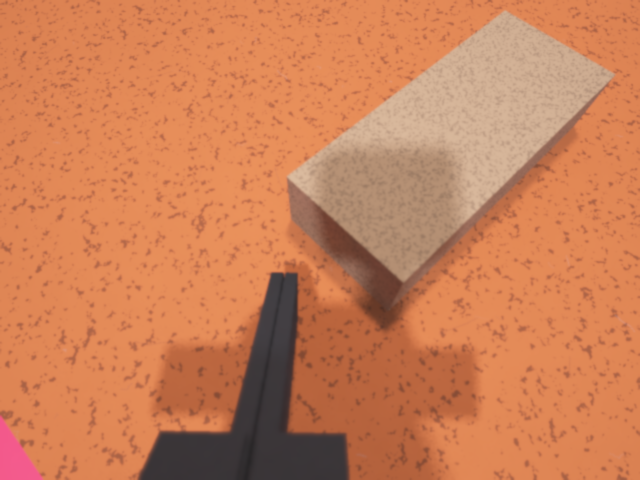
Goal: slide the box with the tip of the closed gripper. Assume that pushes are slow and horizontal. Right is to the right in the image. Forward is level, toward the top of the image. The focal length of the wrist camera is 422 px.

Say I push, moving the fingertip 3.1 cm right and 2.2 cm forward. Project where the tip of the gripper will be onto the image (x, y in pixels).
[378, 231]

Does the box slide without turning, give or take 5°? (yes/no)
yes

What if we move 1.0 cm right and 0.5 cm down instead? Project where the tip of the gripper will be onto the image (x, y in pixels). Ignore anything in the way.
[316, 300]

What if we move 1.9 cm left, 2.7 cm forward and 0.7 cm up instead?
[228, 208]

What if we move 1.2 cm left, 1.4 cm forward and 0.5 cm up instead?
[247, 245]
